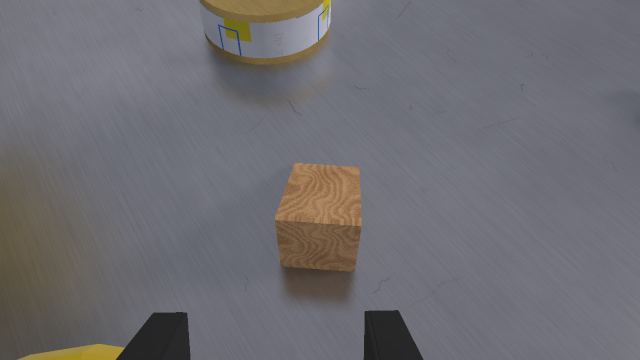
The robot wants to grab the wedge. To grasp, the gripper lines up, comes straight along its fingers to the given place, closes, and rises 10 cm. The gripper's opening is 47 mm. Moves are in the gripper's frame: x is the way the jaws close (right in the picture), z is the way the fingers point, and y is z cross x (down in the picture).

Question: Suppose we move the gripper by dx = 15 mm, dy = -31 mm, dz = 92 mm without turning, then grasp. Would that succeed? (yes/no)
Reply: no

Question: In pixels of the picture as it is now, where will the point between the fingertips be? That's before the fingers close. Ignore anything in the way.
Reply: [324, 161]

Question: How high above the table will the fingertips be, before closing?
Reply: 31 mm
